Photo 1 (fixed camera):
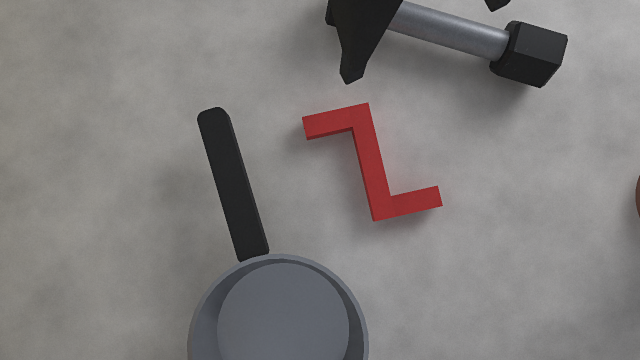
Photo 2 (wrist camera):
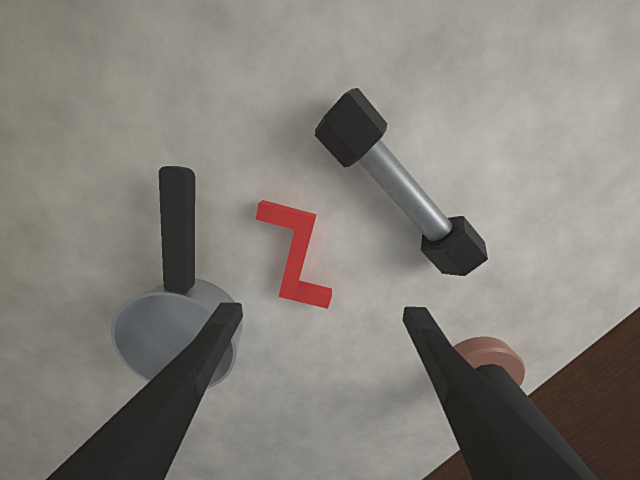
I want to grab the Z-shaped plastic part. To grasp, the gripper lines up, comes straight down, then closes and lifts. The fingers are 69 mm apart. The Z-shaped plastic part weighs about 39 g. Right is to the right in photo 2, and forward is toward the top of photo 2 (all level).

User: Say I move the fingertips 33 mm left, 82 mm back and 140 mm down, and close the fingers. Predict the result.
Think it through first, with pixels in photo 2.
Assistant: Open fingertips: (263, 295) and (325, 296)
Their height above the table: 4 mm
Way in: a finger hits the Z-shaped plastic part at (326, 304).
Answer: A finger hits the Z-shaped plastic part on the way in.
